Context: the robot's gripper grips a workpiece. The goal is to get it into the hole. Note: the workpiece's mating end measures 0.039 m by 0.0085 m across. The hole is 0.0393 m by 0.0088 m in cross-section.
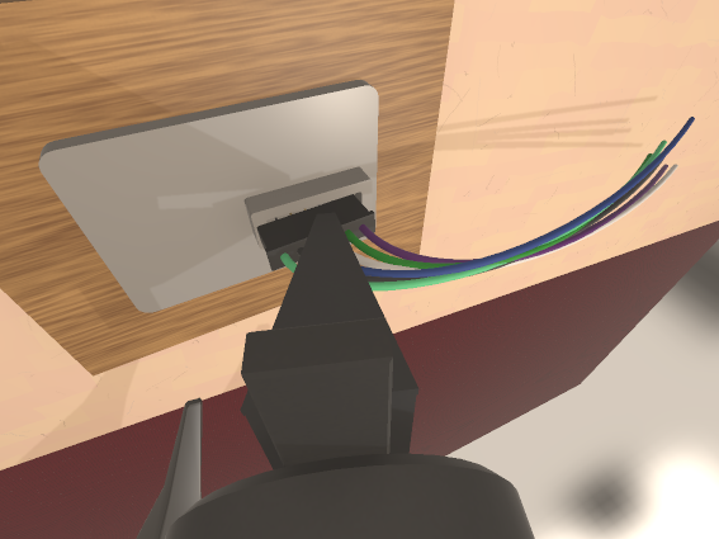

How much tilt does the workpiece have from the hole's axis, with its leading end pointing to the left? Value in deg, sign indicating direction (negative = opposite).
+2
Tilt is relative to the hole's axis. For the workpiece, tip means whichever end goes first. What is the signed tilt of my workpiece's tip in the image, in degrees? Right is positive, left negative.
-2°
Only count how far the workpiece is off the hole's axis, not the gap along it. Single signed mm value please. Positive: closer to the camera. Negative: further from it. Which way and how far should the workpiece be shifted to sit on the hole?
-3.0
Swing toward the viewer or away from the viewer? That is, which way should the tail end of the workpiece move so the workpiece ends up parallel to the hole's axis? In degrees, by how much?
Away, 3°
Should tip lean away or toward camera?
toward
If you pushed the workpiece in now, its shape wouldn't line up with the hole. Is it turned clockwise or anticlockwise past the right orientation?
It's turned anticlockwise past it.
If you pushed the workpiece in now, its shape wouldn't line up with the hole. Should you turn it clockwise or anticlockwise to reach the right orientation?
Turn it clockwise.
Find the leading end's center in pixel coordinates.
[308, 218]
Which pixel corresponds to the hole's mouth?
[316, 214]
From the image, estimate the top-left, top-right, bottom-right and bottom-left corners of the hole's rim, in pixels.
[265, 220], [361, 191], [361, 208], [269, 237]
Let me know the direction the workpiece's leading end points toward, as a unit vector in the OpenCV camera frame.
[-0.45, -0.58, 0.67]
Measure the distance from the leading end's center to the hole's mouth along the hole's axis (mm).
2.7 mm
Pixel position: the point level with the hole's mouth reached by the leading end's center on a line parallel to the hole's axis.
[306, 213]
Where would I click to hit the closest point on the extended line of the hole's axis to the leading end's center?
[319, 218]
